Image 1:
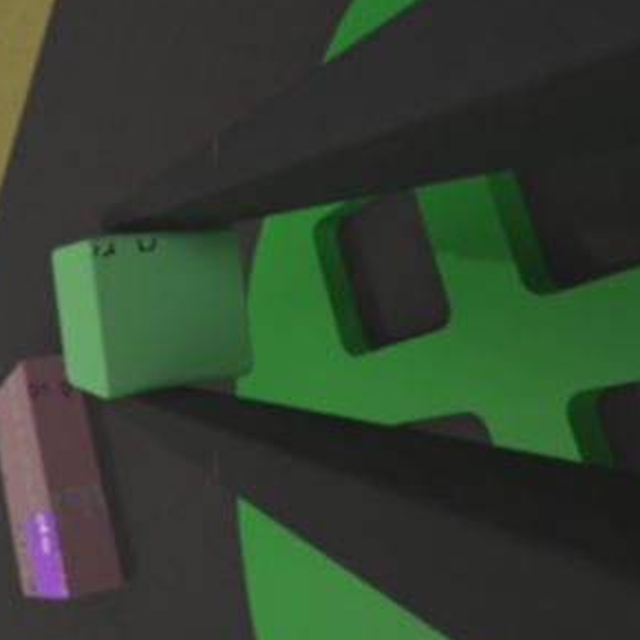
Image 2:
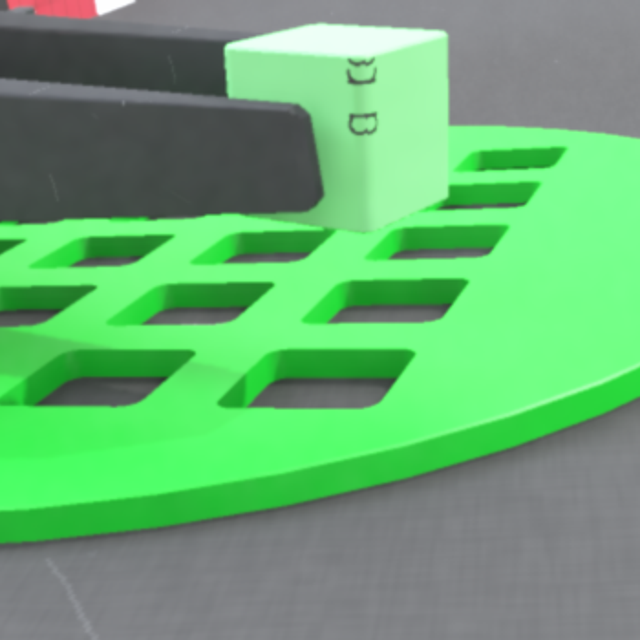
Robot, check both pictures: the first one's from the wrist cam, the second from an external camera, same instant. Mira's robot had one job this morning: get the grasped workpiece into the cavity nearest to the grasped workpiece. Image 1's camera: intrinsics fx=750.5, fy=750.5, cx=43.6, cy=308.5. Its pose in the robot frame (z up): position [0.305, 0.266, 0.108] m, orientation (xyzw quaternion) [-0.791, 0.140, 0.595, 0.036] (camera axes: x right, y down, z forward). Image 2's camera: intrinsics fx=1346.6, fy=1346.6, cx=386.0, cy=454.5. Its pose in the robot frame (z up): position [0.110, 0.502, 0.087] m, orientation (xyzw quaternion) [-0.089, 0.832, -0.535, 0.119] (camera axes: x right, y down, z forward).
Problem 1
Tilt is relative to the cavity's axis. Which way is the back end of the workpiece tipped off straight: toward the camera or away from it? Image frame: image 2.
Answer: The back end is tipped toward the camera.
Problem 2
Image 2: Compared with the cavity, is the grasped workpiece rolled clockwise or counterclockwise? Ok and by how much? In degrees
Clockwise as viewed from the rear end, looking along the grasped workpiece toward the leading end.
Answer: clockwise, 15°
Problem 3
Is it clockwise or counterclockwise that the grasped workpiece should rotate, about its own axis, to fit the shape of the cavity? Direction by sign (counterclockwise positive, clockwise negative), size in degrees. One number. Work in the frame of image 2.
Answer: +15
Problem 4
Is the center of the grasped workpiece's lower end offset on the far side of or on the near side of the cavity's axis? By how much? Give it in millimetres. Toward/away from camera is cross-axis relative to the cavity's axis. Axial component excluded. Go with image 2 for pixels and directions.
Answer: near side, 2.5 mm
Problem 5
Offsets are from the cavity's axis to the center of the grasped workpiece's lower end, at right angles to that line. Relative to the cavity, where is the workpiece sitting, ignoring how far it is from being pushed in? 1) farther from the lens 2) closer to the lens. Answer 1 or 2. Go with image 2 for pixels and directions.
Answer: 2
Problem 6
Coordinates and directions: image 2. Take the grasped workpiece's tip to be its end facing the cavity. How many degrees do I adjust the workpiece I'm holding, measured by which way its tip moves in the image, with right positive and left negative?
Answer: 4°
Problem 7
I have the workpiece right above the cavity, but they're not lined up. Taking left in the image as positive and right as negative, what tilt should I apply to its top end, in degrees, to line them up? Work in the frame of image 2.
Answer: 4°
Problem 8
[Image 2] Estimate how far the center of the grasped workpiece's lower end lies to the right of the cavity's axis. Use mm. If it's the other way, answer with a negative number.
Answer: +7.8
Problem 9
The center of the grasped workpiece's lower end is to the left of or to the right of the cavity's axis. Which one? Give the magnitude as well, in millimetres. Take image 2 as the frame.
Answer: right, 7.8 mm
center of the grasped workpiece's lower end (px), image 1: [213, 299]
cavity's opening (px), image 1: [373, 269]
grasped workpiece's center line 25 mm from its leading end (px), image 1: [85, 317]
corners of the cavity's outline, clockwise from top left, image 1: [308, 225], [406, 163], [456, 325], [345, 360]
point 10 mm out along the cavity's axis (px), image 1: [329, 274]
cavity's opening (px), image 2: [319, 377]
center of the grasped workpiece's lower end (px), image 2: [344, 206]
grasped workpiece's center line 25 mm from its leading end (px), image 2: [338, 49]
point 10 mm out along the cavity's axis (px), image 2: [312, 323]
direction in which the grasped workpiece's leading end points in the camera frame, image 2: [0.02, 0.91, 0.42]
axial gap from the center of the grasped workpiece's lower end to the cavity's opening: 30.1 mm
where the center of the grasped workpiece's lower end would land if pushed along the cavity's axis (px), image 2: [364, 376]
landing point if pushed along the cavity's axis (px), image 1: [347, 283]
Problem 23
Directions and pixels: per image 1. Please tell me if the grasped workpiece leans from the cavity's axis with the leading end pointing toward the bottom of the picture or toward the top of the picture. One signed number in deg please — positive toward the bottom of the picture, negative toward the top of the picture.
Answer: -1
